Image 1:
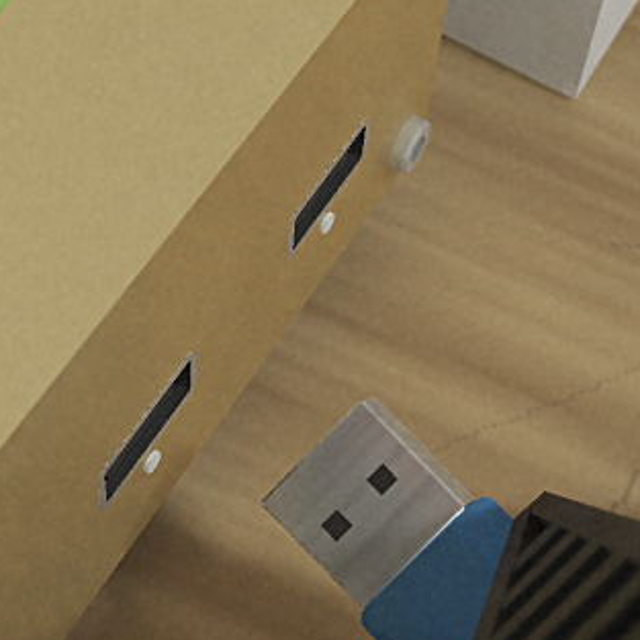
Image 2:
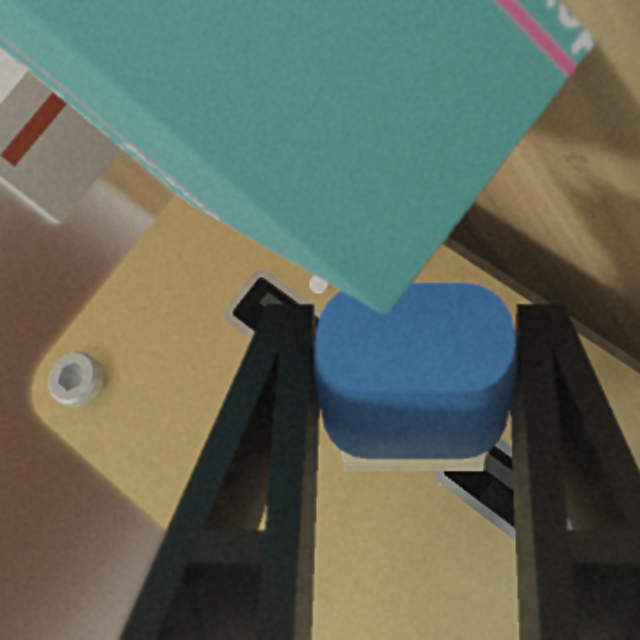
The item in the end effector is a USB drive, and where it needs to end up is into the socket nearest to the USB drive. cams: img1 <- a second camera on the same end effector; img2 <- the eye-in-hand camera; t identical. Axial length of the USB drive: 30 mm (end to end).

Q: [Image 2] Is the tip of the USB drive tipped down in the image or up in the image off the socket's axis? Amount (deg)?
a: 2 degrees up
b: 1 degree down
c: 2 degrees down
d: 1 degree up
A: a

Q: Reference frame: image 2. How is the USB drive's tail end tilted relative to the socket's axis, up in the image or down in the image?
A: Down

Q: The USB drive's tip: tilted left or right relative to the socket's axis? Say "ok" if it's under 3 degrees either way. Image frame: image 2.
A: Left

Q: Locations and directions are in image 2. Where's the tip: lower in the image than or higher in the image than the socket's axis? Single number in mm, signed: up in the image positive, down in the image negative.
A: 1

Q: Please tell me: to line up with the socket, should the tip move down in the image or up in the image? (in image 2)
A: Down

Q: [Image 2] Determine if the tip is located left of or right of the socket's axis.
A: Left

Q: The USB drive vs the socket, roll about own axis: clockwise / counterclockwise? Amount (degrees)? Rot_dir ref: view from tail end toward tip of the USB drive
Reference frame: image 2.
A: Counterclockwise, 39 degrees

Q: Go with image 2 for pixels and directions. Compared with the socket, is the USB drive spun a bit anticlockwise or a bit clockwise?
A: anticlockwise
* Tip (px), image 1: [317, 448]
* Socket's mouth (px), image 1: [148, 429]
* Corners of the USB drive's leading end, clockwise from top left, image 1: [360, 398], [376, 395], [276, 497], [258, 503]
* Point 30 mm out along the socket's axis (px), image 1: [477, 603]
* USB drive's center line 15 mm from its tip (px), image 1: [447, 582]
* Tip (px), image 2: [414, 446]
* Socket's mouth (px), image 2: [508, 488]
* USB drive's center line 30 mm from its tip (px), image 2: [415, 336]
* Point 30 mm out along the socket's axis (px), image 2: [406, 390]
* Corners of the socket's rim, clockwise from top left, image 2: [472, 429], [577, 505], [545, 551], [441, 472]
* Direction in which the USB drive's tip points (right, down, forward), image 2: [0.00, 0.42, 0.91]
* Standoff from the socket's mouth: 13 mm
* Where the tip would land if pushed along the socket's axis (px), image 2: [456, 483]
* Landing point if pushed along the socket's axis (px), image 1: [178, 375]

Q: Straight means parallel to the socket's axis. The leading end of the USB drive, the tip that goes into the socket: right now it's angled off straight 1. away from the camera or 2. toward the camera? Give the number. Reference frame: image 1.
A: 2

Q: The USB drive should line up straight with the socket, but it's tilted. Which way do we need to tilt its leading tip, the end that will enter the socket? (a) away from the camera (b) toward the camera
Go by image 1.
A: a

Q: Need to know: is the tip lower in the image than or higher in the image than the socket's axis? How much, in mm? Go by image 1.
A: Higher, 5 mm
